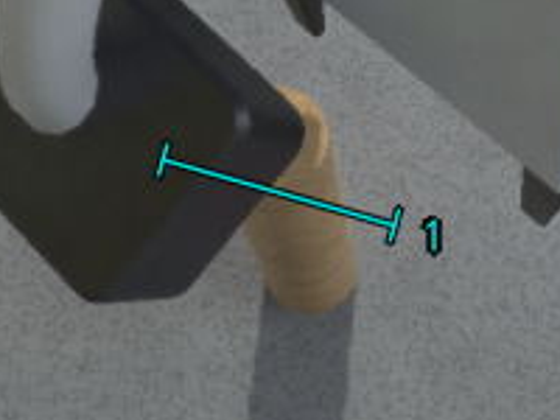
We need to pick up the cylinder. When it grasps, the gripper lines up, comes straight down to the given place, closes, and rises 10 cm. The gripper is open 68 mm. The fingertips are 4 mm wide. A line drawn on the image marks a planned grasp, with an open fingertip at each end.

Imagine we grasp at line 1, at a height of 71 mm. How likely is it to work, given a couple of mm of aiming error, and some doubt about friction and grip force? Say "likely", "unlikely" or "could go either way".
likely
